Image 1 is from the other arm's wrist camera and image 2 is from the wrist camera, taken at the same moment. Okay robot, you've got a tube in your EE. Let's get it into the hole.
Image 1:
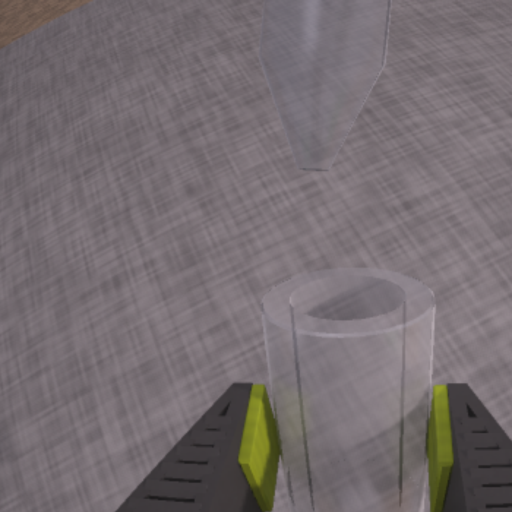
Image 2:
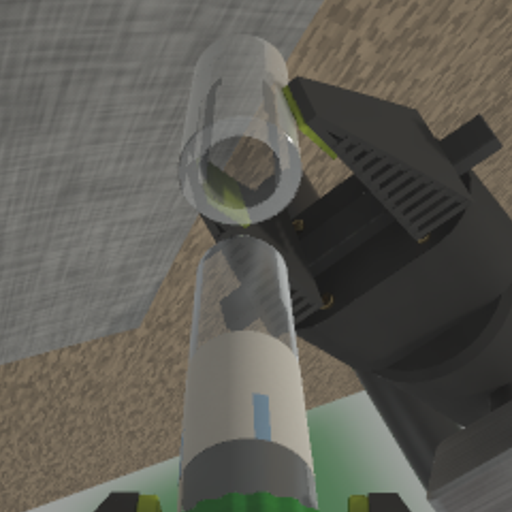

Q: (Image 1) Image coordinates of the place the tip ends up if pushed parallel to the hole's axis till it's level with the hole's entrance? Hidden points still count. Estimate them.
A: [320, 307]
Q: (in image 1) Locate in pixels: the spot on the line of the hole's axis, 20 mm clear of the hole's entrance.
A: [344, 169]
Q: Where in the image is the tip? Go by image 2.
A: [241, 244]
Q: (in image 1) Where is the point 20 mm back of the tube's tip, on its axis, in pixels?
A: [325, 28]
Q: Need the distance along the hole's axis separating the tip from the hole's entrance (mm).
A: 20.8 mm
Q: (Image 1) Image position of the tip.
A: [313, 169]
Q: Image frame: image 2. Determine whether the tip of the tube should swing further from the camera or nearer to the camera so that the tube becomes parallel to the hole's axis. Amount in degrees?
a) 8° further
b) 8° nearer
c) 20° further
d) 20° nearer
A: b
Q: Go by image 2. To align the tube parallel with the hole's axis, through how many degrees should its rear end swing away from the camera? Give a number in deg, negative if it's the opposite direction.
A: 8
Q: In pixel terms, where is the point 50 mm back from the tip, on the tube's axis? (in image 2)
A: [243, 382]
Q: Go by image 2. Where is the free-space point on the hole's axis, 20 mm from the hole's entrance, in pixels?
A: [239, 216]
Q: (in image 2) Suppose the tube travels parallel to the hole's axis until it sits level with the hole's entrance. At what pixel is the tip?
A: [241, 196]
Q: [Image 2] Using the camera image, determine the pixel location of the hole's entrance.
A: [239, 173]
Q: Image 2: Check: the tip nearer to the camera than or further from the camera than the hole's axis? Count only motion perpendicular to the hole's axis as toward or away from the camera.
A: further
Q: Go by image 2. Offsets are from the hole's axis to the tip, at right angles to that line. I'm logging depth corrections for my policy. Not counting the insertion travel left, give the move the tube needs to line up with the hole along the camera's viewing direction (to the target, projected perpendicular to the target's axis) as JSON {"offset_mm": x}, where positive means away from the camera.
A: {"offset_mm": -6.1}
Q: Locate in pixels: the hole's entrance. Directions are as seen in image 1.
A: [347, 295]
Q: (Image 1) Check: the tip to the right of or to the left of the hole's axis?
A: left
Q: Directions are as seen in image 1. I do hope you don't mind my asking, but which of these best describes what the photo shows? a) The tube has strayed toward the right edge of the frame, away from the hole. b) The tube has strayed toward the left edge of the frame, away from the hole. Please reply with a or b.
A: b
